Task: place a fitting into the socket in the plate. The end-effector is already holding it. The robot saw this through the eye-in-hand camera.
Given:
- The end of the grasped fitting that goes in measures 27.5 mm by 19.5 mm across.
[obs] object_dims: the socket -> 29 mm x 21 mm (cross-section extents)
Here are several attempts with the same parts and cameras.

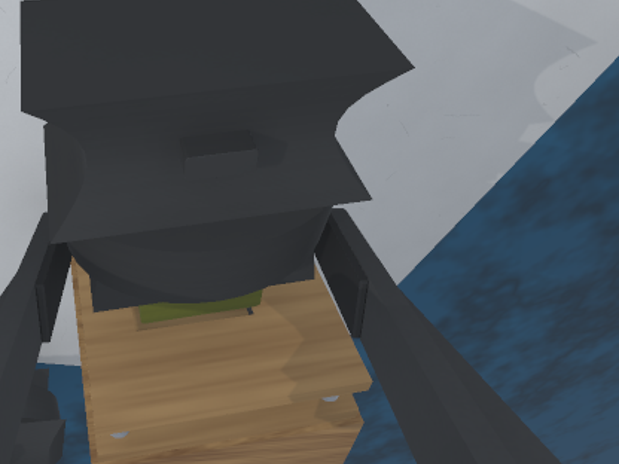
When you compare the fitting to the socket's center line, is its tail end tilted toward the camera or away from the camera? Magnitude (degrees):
Toward, 2°
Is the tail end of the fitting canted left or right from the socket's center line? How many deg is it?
Left, 2°
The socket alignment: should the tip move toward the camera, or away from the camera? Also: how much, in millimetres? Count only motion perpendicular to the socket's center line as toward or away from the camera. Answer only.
Away, 3.8 mm
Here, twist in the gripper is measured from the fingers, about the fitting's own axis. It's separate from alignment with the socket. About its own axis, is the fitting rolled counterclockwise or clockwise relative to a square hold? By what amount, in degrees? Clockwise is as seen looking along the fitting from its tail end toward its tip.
Counterclockwise, 9°
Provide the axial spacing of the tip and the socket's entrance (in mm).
7.1 mm

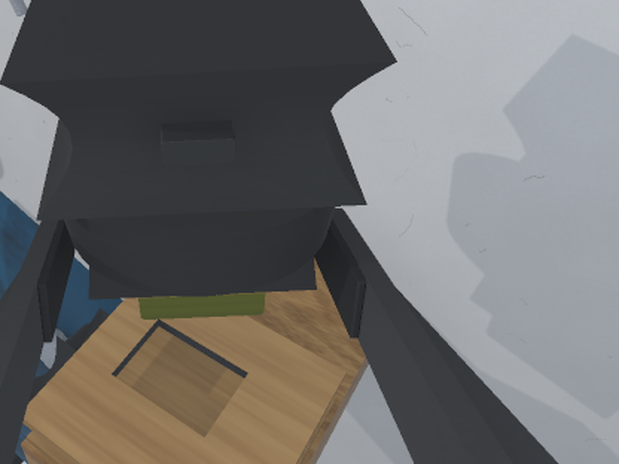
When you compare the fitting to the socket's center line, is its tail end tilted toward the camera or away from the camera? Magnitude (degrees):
Away, 3°
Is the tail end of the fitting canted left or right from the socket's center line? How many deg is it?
Left, 3°
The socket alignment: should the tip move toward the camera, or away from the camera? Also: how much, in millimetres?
Toward, 7.2 mm
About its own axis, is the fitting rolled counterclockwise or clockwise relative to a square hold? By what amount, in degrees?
0°
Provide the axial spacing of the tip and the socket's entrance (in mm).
28.3 mm

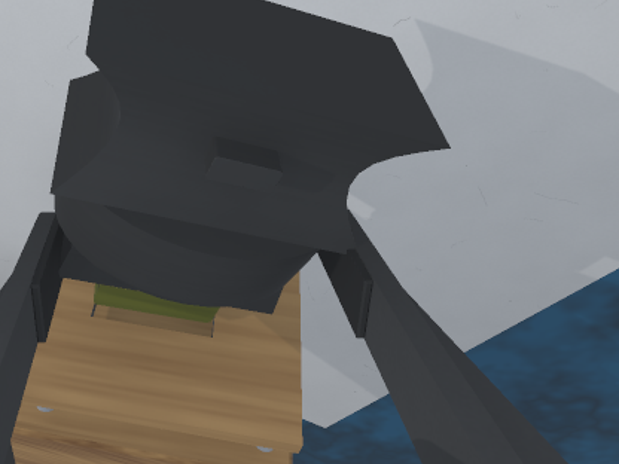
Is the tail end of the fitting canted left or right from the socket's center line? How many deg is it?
Right, 13°
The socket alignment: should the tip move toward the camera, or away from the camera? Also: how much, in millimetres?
Away, 1.7 mm
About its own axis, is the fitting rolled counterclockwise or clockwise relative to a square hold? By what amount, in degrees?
0°
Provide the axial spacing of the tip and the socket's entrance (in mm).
6.1 mm

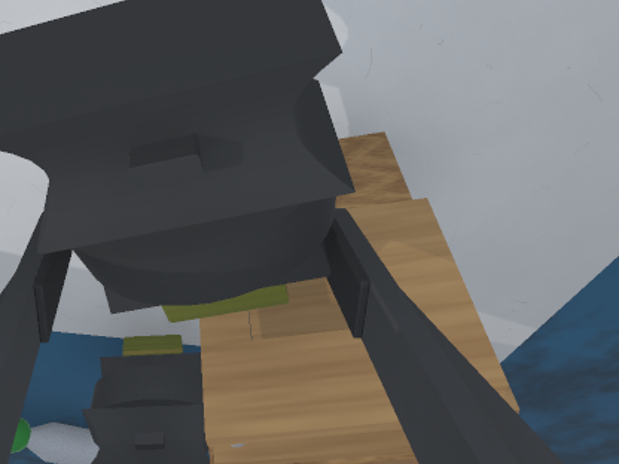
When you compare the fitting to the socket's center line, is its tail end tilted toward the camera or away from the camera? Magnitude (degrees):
0°
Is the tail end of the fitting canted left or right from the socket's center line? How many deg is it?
Left, 4°
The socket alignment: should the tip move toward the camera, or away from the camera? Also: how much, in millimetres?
Toward, 2.0 mm
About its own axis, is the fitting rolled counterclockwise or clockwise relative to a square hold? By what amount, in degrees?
0°
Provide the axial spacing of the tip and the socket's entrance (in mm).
7.4 mm

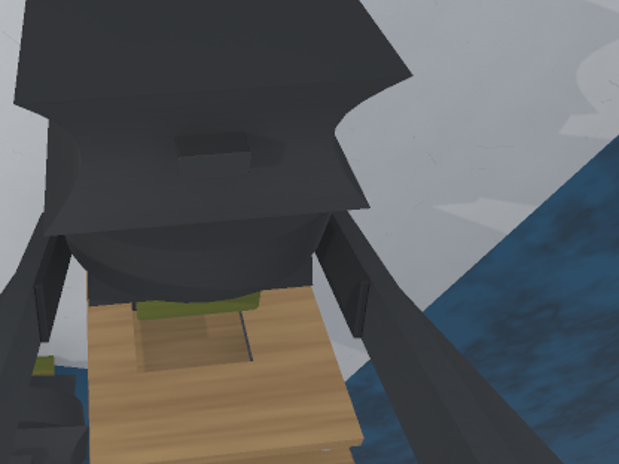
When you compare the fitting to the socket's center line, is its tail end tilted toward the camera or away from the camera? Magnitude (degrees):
0°
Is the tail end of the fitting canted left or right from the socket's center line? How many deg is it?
0°
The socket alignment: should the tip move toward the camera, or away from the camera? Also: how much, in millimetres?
Toward, 0.7 mm
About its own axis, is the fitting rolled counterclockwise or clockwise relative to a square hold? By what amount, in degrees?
Counterclockwise, 6°
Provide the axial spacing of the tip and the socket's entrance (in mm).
19.4 mm

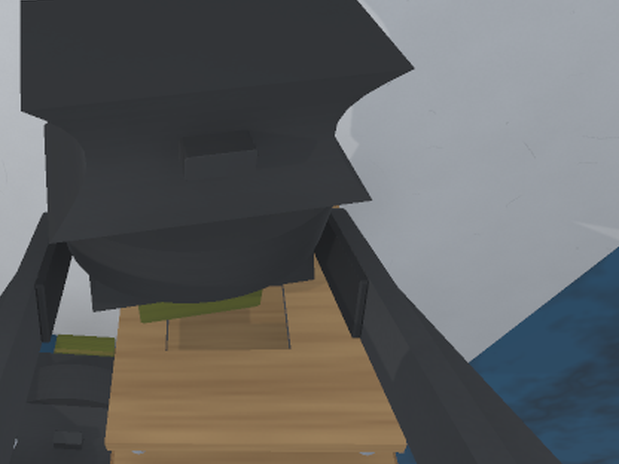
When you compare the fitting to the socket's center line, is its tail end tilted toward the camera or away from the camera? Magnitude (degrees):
0°
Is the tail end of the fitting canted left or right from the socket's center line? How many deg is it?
Right, 5°
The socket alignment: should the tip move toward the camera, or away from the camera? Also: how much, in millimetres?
Toward, 2.7 mm
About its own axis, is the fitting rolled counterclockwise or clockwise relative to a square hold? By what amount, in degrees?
Counterclockwise, 9°
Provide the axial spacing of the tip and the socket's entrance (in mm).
8.9 mm

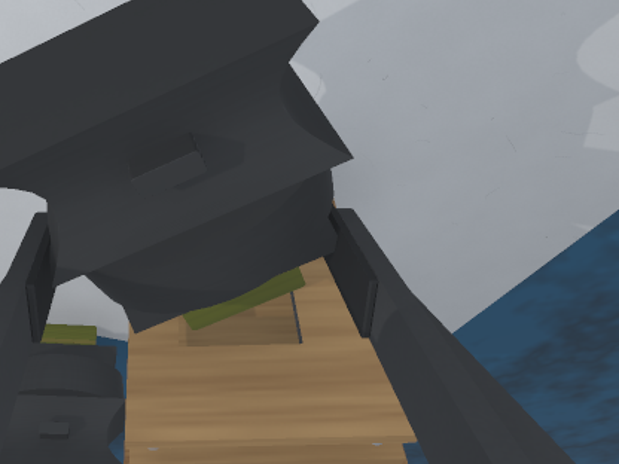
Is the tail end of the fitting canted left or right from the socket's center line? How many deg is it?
Left, 20°
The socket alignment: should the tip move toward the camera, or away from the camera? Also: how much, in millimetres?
Toward, 2.0 mm
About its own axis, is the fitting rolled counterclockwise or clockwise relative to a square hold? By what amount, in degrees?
Counterclockwise, 11°
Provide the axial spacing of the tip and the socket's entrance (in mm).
9.2 mm

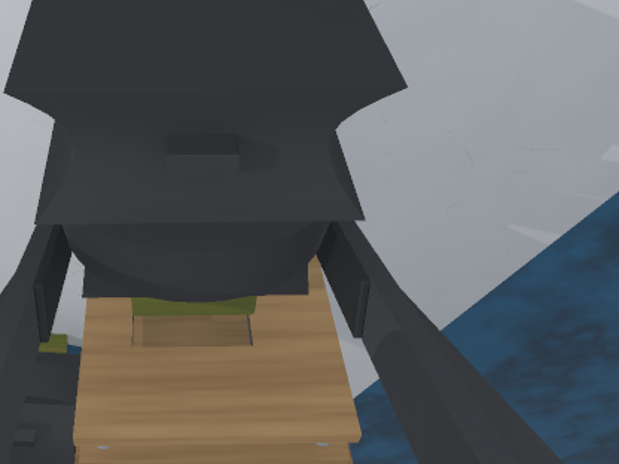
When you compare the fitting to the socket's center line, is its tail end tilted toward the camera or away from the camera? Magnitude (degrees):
0°
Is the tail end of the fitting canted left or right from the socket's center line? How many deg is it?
0°
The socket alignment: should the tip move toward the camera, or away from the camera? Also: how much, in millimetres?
0.0 mm
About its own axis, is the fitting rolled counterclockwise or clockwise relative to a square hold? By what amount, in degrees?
0°
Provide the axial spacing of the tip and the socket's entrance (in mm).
11.1 mm
